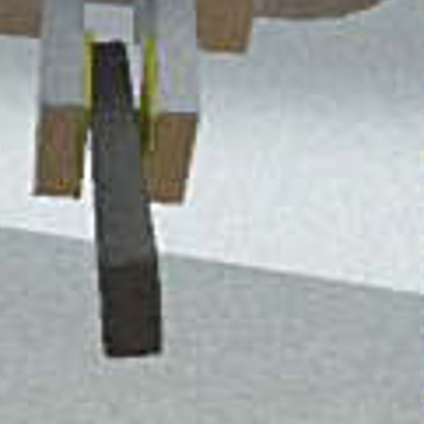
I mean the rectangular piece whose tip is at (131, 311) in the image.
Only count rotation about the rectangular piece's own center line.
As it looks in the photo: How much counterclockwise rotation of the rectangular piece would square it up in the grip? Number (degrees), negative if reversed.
-8
